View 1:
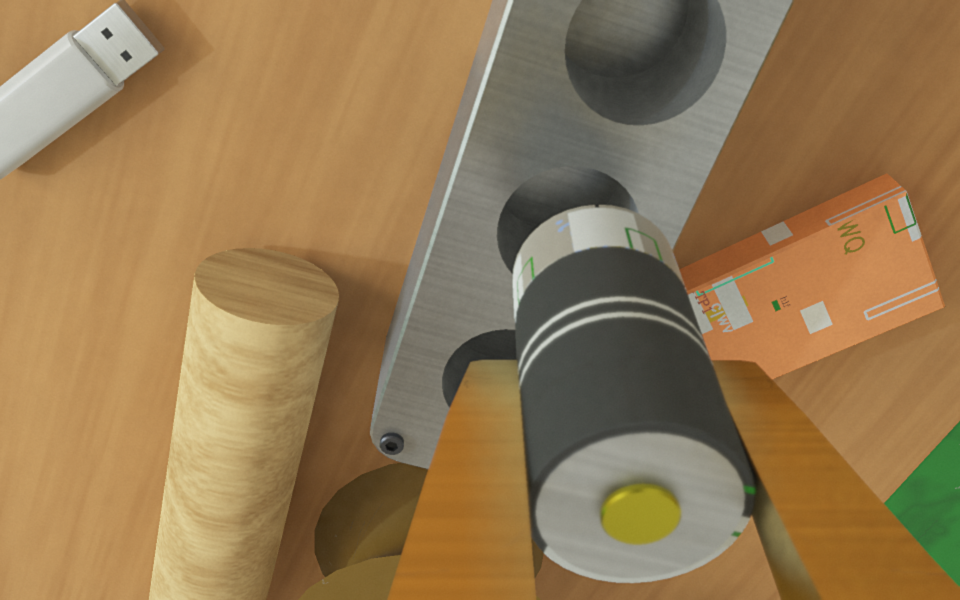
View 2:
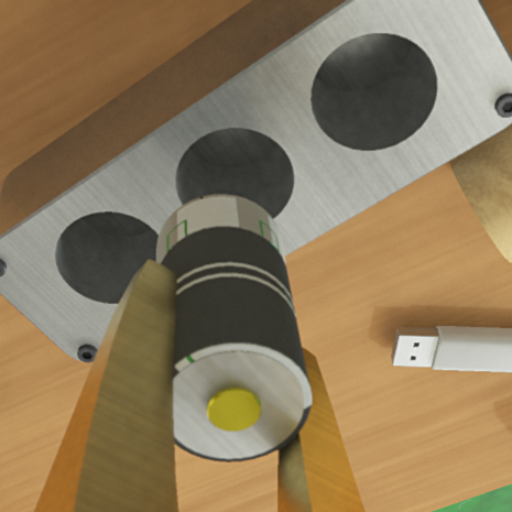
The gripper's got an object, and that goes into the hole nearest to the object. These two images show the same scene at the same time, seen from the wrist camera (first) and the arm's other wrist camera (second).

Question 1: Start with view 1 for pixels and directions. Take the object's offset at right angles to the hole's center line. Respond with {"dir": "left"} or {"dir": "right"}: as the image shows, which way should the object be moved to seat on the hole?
{"dir": "left"}

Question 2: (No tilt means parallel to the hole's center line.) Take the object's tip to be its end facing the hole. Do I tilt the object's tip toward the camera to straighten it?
No.

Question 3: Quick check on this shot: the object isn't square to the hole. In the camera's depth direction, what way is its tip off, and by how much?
Toward the camera, 3°

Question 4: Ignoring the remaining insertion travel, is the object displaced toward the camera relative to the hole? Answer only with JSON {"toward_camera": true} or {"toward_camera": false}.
{"toward_camera": true}
